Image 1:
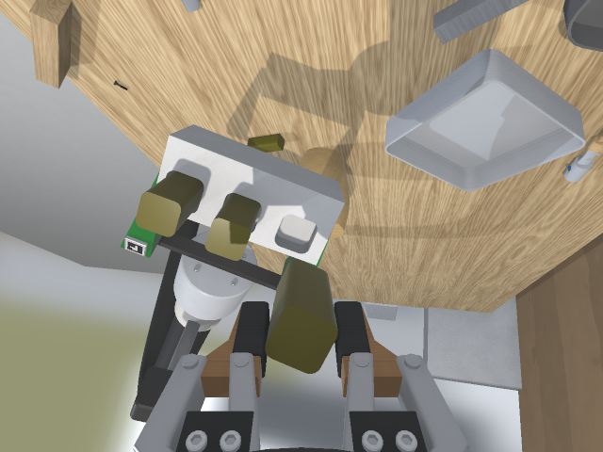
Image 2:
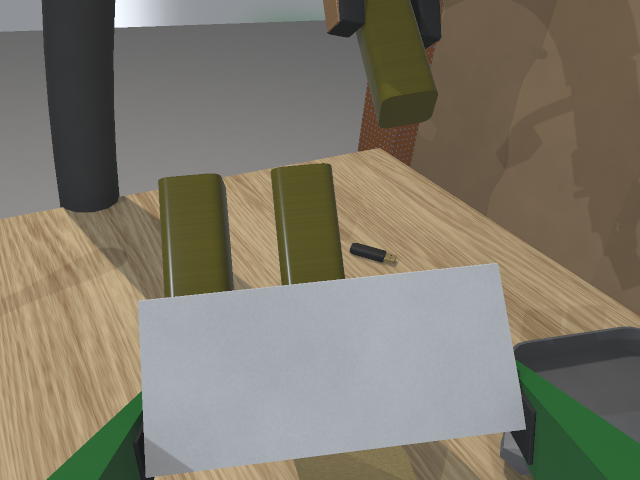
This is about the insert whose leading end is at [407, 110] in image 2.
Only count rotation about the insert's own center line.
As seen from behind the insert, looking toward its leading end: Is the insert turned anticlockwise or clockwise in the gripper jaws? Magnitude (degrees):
clockwise, 25.1°
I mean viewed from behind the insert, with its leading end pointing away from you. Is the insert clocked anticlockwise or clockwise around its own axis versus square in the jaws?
clockwise
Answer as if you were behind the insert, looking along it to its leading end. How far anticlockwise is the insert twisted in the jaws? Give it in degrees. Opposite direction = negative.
-25.1
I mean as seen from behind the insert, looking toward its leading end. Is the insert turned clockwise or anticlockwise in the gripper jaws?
clockwise
